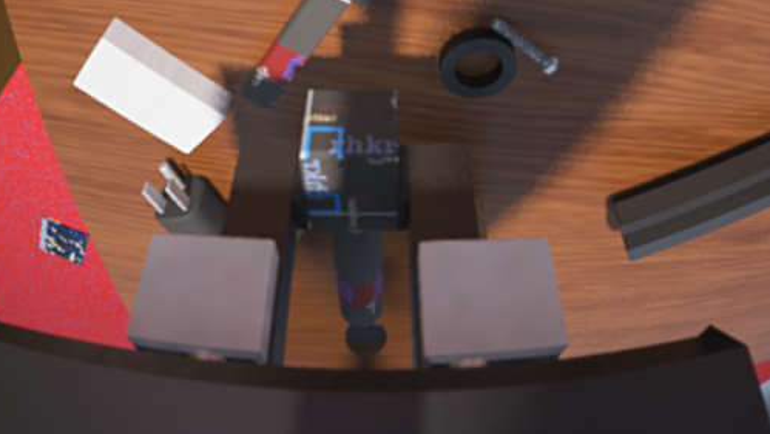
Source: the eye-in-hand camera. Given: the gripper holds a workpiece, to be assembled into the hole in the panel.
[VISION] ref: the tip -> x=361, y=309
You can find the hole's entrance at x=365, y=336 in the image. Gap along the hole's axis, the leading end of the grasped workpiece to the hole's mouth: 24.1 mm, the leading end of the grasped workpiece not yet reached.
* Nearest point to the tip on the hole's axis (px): x=364, y=308
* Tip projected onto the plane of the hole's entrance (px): x=363, y=337

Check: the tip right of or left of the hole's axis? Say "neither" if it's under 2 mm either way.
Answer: neither

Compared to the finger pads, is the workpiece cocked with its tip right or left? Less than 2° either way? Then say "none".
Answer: none
